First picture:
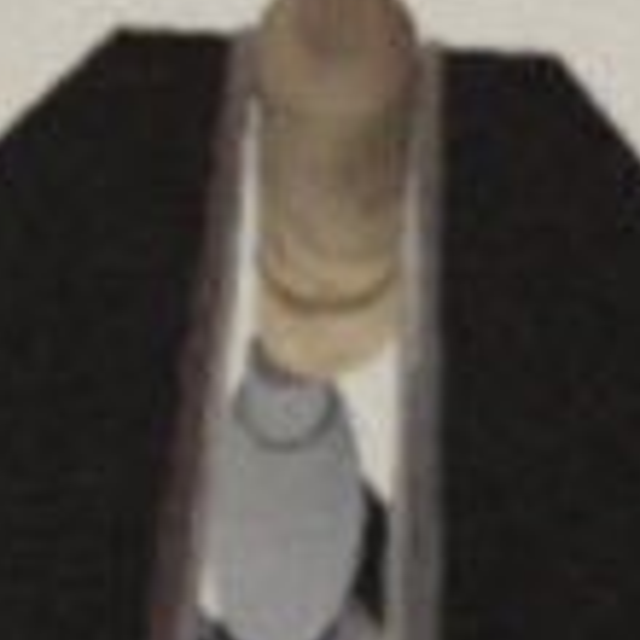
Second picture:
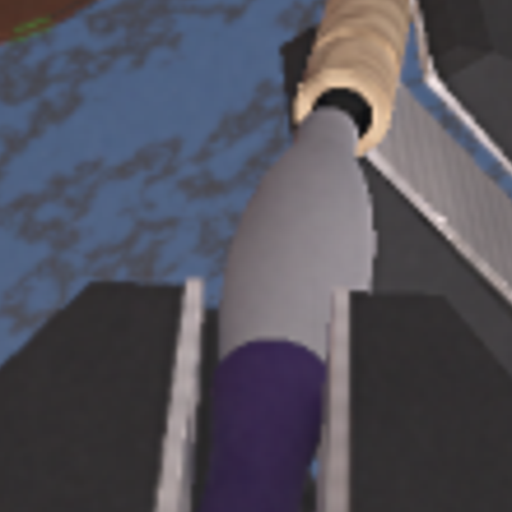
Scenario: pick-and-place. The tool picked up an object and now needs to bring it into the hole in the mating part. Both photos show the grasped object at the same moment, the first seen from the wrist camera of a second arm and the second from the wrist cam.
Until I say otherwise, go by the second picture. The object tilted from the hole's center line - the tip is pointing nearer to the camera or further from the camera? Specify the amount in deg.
1° nearer
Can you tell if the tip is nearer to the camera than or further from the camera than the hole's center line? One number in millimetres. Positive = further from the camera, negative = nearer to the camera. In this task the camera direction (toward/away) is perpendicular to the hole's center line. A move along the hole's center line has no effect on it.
-3.3
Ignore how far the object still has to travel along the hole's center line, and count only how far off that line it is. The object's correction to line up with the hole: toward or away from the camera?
Away
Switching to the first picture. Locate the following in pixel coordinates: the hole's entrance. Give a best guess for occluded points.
[326, 308]
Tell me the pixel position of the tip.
[288, 349]
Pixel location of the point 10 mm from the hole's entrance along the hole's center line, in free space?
[323, 408]
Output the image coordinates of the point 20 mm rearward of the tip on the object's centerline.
[281, 538]
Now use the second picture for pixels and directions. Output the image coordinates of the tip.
[327, 134]
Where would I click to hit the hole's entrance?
[341, 115]
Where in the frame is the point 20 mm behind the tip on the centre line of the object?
[293, 301]
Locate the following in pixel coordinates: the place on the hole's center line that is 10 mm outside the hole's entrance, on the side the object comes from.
[324, 182]
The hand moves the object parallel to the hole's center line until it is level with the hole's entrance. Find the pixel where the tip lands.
[343, 74]
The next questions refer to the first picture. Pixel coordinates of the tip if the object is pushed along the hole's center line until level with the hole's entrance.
[290, 253]
